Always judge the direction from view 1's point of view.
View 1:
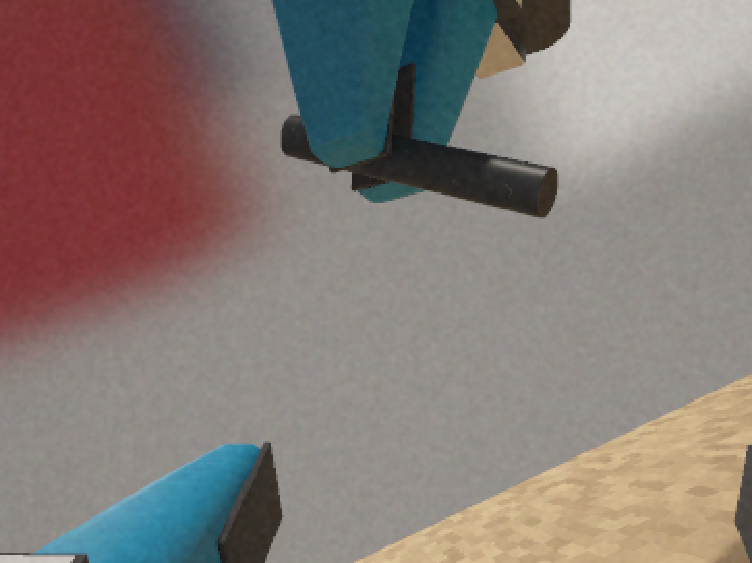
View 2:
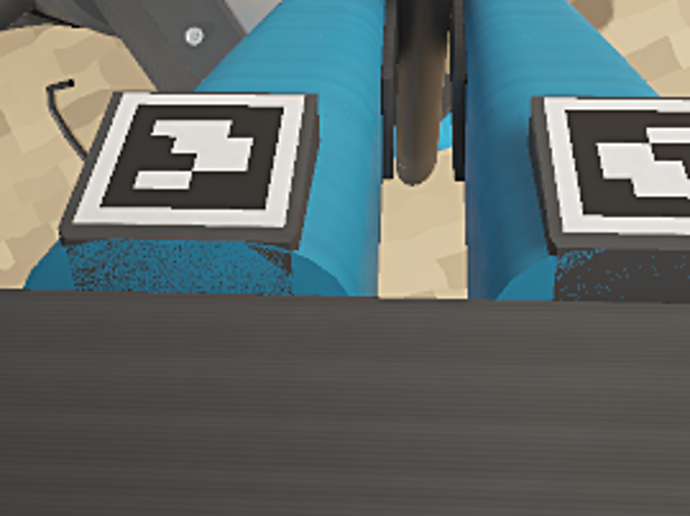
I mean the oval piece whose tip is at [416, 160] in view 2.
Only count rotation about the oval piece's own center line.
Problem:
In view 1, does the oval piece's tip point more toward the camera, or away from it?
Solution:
Toward

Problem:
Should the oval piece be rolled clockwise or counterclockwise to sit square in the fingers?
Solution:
Clockwise
